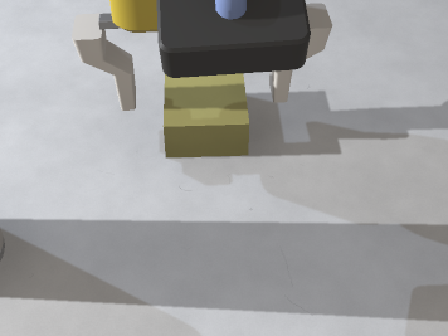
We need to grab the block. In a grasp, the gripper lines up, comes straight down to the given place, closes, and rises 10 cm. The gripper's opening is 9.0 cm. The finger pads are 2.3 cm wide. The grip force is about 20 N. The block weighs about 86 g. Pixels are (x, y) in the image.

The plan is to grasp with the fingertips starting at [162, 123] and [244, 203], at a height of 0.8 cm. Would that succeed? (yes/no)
no
